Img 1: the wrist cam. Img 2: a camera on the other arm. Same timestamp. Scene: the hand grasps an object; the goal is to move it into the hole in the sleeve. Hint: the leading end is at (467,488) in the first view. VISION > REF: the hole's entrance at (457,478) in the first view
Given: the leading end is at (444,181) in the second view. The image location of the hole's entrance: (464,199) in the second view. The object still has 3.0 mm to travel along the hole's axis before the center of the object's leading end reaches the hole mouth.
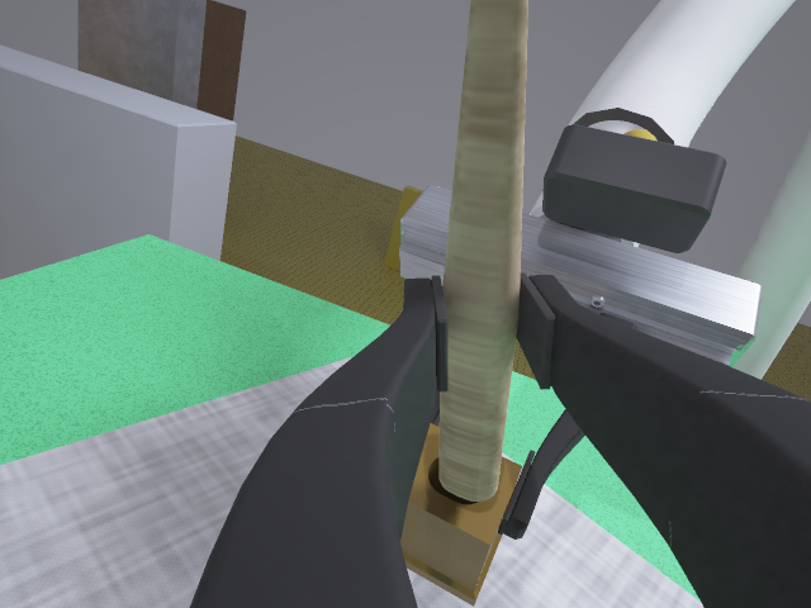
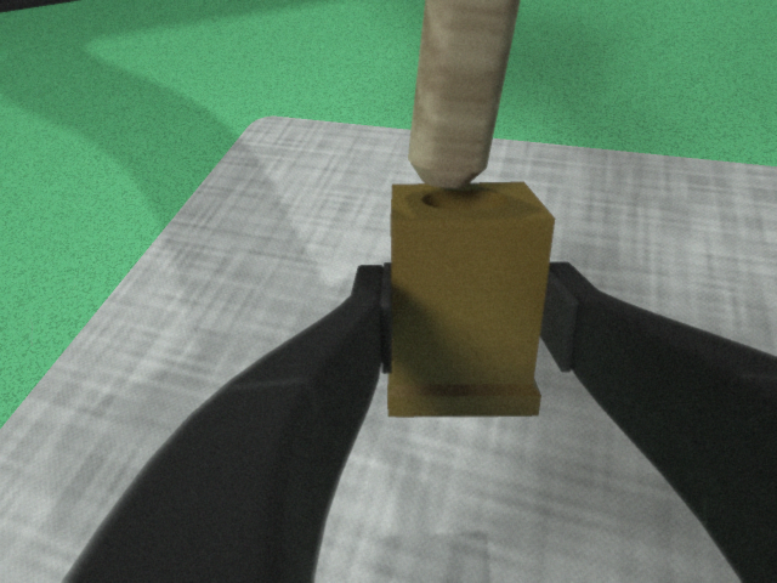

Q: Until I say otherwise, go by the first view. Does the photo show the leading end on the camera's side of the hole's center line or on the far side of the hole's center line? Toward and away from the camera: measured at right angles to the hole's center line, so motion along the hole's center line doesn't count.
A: Camera's side
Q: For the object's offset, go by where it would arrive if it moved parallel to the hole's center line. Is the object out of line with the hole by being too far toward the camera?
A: Yes
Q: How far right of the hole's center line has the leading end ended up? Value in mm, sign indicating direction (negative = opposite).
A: +3.1
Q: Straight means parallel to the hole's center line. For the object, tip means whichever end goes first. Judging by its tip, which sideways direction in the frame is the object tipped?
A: Right
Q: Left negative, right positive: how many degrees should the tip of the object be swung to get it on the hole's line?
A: -5°
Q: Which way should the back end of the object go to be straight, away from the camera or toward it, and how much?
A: Toward the camera, 7 degrees.
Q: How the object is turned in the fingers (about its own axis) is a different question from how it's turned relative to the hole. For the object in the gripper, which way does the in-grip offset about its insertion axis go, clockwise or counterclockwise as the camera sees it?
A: clockwise
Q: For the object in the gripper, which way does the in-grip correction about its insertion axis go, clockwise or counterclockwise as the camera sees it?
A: counterclockwise
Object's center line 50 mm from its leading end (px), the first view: (477,346)
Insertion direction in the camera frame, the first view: [-0.02, 0.71, 0.70]
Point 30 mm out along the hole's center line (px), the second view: (472,28)
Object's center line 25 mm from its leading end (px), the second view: (465,43)
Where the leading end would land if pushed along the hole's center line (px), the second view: (443,195)
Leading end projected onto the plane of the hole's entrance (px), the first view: (466,493)
